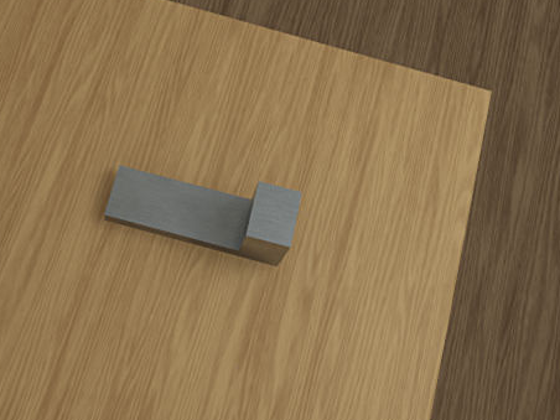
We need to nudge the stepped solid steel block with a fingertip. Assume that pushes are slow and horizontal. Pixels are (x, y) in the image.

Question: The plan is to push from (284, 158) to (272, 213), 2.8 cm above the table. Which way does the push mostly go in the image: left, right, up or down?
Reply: down

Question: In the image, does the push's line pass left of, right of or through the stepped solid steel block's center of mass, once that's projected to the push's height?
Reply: Right of it

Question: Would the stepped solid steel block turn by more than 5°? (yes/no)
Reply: yes
